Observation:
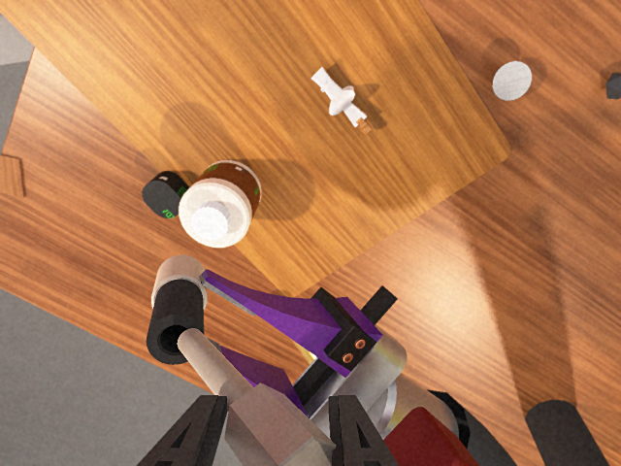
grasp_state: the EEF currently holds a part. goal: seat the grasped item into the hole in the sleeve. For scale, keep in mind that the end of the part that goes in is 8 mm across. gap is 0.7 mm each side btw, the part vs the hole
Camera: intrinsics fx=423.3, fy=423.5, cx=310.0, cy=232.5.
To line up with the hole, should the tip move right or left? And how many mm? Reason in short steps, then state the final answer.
Tip at [190, 340], hole at [175, 340]
Gap along the axis ≈ 1.6 mm
Pushed straight in, it lands at [190, 338]
Its miss has a component of 14.4 px right
Scale that way ≈ 3.38 px/mm
Offset = 14.4 / 3.38 = 4.3 mm
So: 4.3 mm left
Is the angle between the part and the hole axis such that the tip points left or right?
left
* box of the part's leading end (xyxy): [177, 328, 202, 352]
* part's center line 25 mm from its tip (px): [224, 380]
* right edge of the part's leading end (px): [202, 338]
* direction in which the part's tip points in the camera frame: [-0.58, -0.22, 0.78]
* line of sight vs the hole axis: 28 degrees
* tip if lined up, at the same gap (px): [175, 342]
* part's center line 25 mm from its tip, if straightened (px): [188, 389]
